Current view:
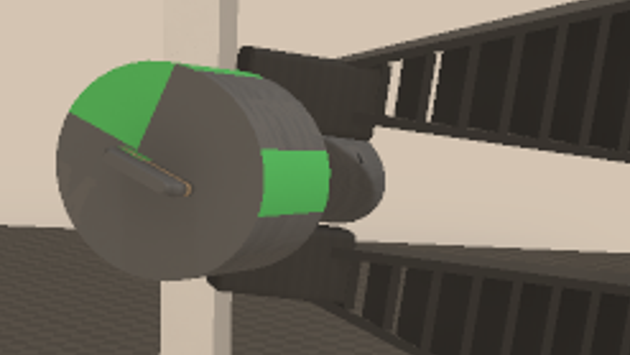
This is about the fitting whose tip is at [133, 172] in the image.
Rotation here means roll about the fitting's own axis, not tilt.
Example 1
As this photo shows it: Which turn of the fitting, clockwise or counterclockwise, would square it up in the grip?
counterclockwise

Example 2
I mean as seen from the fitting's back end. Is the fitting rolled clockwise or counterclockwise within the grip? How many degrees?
18° counterclockwise
